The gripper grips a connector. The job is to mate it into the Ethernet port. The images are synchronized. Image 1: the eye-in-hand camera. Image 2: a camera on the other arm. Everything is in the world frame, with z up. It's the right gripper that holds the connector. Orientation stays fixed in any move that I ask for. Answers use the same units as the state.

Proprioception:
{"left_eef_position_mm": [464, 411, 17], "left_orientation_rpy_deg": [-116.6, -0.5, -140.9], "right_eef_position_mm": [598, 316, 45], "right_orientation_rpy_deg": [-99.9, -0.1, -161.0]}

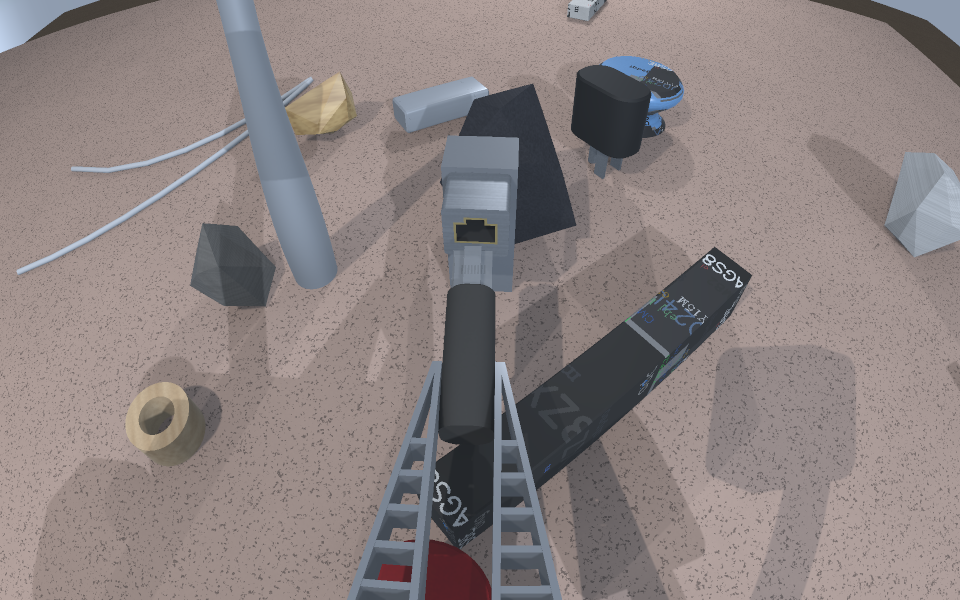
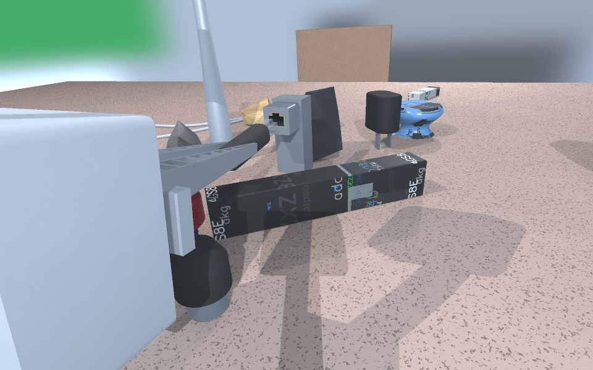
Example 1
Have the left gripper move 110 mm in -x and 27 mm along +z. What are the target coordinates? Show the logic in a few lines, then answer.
Now at [464, 411, 17]
Move by [-110, 0, 27]
x: 464 - 110 = 354
y: 411 + 0 = 411
z: 17 + 27 = 44
So: [354, 411, 44]
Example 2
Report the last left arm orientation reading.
[-116.6, -0.5, -140.9]
